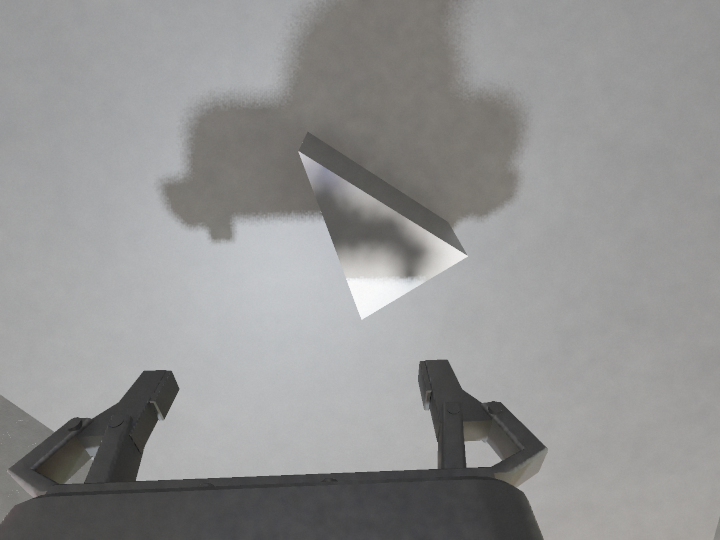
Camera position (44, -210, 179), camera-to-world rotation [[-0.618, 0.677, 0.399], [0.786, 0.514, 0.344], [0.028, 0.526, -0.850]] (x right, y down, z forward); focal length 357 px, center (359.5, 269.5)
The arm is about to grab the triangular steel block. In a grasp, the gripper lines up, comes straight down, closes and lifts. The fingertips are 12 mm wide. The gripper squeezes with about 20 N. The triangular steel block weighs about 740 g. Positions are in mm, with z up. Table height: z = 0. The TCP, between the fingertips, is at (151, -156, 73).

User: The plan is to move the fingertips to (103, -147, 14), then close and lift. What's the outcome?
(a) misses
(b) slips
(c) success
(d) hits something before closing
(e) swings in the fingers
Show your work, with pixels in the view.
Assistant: Open fingertips: (278, 245) and (475, 239)
Their height above the table: 14 mm
Way in: clear.
The fingers overlap it by 24 mm from their tips.
Width at the pads: 58 mm
Once gripped, the pads press on it about 5° from head-on.
Weight: about 740 g
Center of mass: (376, 231), 15 mm horizontally from the middle of where it's gripped
The pads can hold that.
Answer: c

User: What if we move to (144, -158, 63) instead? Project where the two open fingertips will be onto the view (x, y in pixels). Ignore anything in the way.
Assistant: (187, 350) and (422, 342)

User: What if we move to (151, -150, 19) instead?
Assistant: (225, 308) and (410, 301)

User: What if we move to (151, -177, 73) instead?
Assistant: (125, 357) and (380, 348)

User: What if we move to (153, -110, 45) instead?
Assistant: (278, 377) and (469, 370)

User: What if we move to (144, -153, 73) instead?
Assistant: (189, 372) and (434, 363)

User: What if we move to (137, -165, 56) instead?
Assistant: (183, 323) and (417, 315)

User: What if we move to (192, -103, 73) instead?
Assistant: (241, 464) and (438, 456)

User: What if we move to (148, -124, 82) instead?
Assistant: (241, 422) and (480, 413)
